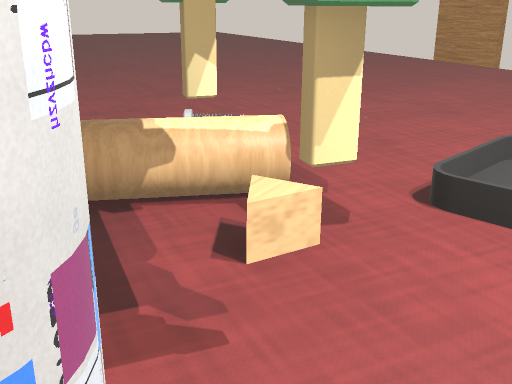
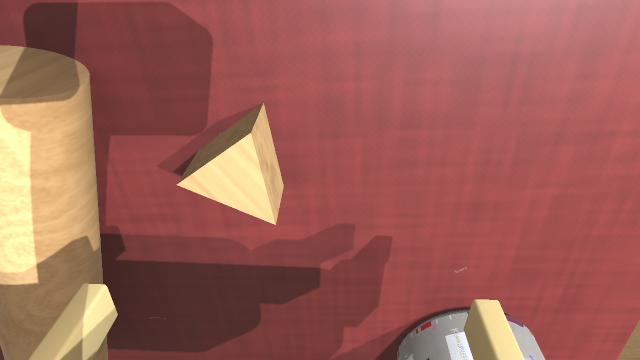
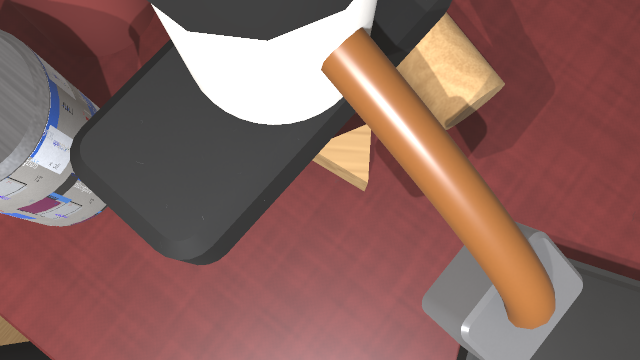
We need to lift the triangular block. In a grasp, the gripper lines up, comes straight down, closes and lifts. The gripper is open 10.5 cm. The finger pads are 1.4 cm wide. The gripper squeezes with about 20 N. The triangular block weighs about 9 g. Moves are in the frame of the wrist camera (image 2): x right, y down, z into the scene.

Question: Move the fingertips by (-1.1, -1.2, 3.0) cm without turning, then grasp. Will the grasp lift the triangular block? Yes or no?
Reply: No

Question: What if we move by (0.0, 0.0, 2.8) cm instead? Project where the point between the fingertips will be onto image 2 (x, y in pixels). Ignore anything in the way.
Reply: (295, 280)

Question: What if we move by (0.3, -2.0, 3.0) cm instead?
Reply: (302, 226)

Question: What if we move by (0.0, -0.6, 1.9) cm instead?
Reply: (293, 271)
